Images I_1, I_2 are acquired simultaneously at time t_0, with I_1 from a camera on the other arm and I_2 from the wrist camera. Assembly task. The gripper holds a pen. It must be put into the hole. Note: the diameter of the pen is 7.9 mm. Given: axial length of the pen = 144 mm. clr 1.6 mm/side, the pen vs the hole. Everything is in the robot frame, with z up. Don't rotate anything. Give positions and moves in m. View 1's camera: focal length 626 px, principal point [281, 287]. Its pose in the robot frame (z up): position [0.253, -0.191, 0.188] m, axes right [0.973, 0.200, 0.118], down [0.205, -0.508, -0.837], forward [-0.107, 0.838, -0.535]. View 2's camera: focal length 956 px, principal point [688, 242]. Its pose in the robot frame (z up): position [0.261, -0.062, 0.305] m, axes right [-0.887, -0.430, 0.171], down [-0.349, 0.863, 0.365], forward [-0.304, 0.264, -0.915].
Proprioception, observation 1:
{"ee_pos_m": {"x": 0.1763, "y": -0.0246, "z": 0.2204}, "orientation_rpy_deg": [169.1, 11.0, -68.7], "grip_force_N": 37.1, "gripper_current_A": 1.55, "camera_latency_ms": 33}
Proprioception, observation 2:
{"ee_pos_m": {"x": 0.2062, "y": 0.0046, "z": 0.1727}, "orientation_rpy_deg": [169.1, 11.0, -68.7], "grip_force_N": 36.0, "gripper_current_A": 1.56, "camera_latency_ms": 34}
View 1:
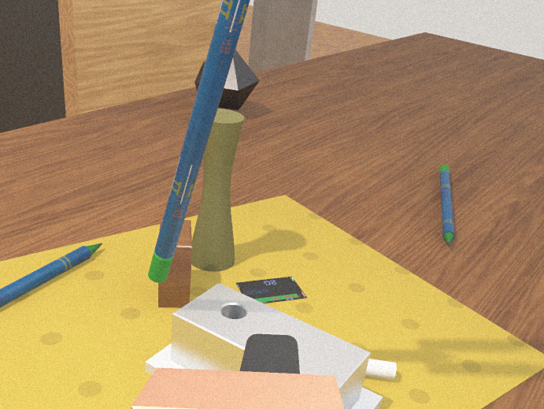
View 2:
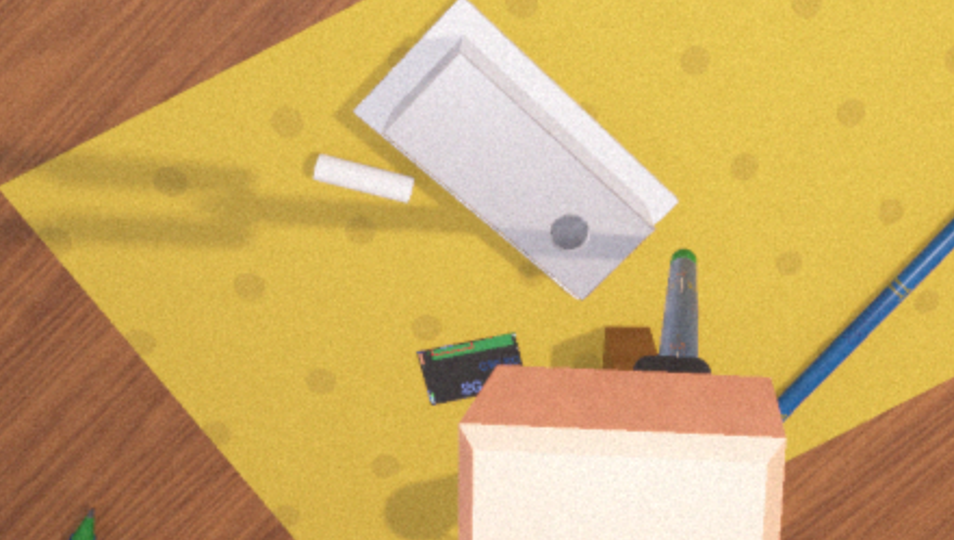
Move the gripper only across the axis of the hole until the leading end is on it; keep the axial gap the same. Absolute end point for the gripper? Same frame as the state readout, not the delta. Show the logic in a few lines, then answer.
Now at {"x": 0.2062, "y": 0.0046, "z": 0.1727}
Move by {"x": 0.0316, "y": 0.0096, "z": 0.0000}
x: 0.2062 + 0.0316 = 0.2378
y: 0.0046 + 0.0096 = 0.0142
z: 0.1727 + 0.0000 = 0.1727
Final answer: {"x": 0.2378, "y": 0.0142, "z": 0.1727}

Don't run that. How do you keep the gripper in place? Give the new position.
{"x": 0.2062, "y": 0.0046, "z": 0.1727}

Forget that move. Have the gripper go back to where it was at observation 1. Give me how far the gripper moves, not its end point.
{"x": -0.0299, "y": -0.0292, "z": 0.0477}

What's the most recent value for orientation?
[169.1, 11.0, -68.7]
